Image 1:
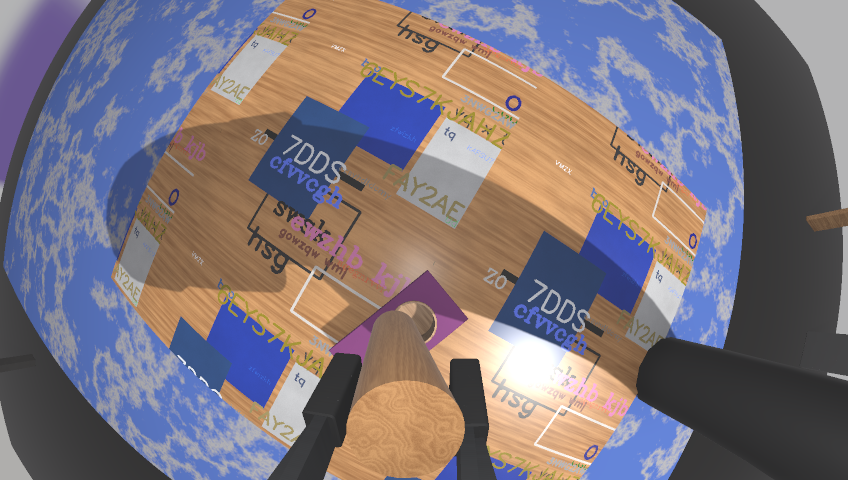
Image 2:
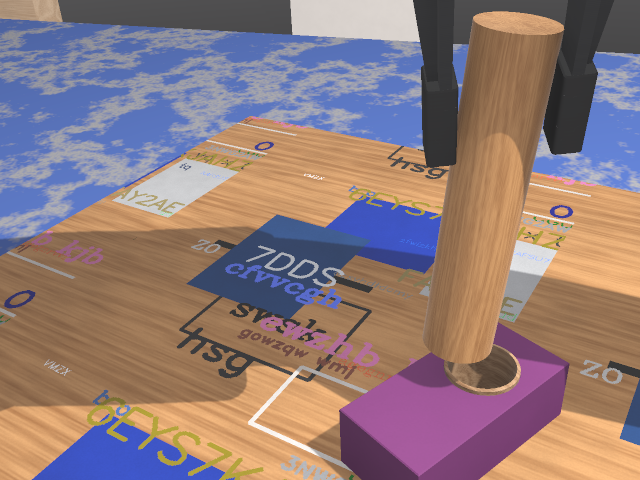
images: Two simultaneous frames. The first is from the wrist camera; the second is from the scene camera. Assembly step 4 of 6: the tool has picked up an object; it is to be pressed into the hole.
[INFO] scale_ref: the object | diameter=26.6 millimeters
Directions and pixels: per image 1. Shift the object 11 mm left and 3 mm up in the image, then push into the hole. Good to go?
Not yet. That move goes the wrong way. Tilt the object's rear end 5° left, pivoting on its leading end. Move the object 11 mm right and 3 mm up in the image. Then guide it straight in.
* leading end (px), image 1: (394, 332)
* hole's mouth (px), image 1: (413, 324)
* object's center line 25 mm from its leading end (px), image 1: (395, 341)
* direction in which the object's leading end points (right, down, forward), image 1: [-0.11, 0.10, 0.99]
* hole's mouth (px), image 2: (482, 365)
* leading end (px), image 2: (457, 340)
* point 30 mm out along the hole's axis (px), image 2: (488, 304)
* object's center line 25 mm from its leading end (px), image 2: (467, 287)
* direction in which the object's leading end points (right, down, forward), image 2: [-0.05, 0.85, 0.52]
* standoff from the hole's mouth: 15 mm
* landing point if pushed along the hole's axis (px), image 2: (454, 370)
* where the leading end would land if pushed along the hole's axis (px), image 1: (396, 327)
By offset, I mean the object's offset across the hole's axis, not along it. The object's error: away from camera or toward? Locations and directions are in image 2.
Toward the camera.
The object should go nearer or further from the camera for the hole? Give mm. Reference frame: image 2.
Further, 5 mm.
